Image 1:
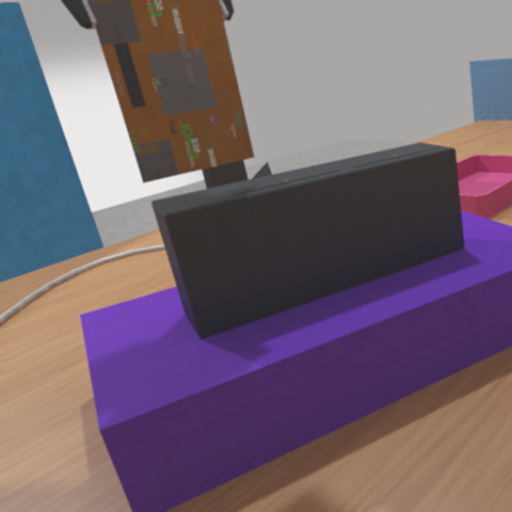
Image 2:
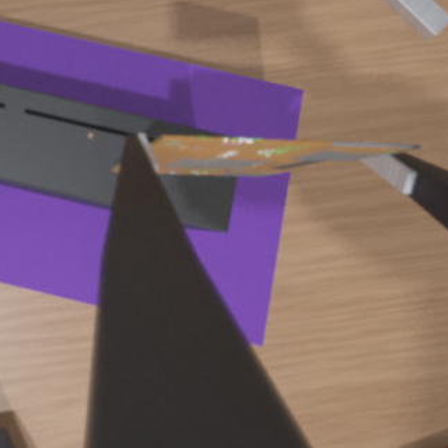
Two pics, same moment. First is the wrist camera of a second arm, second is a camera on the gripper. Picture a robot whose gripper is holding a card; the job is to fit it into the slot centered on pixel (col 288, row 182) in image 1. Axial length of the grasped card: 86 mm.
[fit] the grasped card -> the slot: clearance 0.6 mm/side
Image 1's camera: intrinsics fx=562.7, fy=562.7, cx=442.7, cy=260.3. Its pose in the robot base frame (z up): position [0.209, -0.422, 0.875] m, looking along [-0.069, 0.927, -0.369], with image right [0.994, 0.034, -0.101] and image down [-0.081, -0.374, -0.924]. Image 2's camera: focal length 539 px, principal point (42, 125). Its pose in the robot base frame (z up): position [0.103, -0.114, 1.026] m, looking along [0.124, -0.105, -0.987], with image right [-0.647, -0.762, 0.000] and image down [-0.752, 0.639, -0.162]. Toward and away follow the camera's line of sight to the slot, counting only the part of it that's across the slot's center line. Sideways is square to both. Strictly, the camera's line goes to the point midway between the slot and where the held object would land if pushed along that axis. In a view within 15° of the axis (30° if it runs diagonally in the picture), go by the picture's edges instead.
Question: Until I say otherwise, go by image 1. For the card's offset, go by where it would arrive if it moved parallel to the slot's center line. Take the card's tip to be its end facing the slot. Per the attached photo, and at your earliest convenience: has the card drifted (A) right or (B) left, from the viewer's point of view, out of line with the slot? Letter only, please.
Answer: B

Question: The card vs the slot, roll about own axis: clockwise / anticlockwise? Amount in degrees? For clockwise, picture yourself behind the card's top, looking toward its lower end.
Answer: 11 degrees anticlockwise
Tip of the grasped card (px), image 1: (202, 169)
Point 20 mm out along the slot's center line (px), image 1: (280, 141)
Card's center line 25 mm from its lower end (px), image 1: (188, 115)
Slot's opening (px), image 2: (92, 126)
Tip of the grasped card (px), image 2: (184, 173)
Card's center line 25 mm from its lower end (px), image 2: (204, 167)
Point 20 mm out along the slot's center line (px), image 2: (97, 117)
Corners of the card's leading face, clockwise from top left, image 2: (114, 169), (254, 174), (254, 176), (114, 171)
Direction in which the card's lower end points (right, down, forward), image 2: [0.00, 0.16, 0.99]
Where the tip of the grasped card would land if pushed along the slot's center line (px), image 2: (176, 175)
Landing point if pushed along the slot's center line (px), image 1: (209, 195)

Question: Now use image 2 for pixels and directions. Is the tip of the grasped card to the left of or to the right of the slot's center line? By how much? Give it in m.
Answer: 0.0324 m right

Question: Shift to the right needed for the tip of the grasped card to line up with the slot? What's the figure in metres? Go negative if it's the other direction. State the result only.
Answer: -0.0324
